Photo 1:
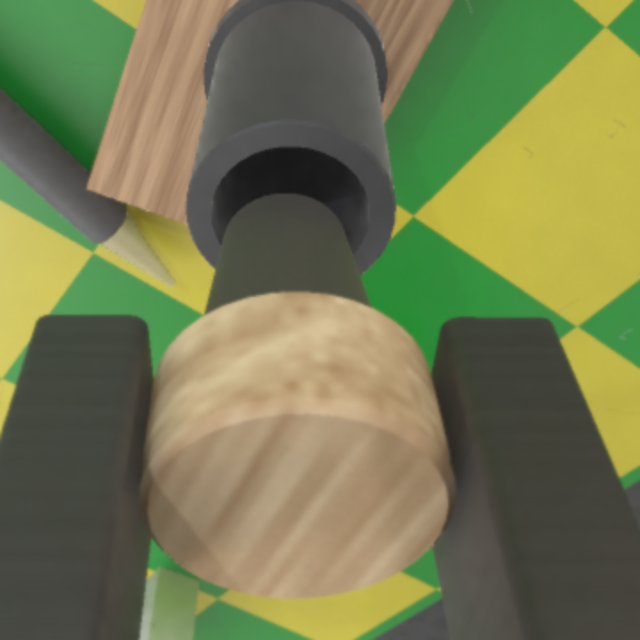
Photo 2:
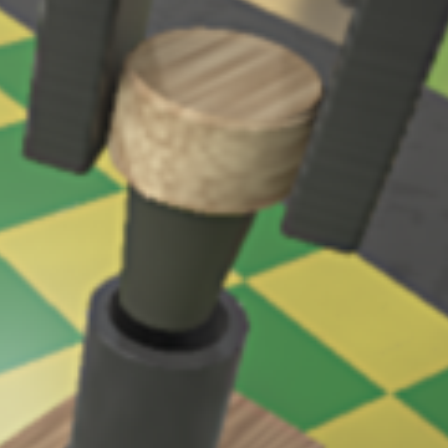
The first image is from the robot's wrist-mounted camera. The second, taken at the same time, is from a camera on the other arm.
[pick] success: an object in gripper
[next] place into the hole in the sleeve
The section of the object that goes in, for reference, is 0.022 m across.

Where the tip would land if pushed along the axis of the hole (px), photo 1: (285, 228)
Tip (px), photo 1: (284, 246)
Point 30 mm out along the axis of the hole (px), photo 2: (195, 173)
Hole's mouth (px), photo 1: (290, 217)
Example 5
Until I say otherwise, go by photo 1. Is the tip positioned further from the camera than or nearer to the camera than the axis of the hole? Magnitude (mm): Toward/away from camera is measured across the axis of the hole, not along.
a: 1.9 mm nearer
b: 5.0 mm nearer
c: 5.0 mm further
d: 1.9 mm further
d
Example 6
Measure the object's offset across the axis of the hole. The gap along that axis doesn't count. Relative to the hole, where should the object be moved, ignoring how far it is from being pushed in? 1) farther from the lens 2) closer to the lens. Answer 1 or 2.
2
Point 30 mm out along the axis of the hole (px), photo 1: (284, 363)
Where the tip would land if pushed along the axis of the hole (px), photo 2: (161, 318)
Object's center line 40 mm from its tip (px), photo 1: (295, 474)
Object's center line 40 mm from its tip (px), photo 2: (217, 101)
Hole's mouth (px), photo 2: (167, 313)
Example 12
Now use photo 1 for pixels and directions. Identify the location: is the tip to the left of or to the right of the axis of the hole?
Left
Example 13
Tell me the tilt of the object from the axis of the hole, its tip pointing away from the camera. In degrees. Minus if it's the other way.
0
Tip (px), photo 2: (165, 299)
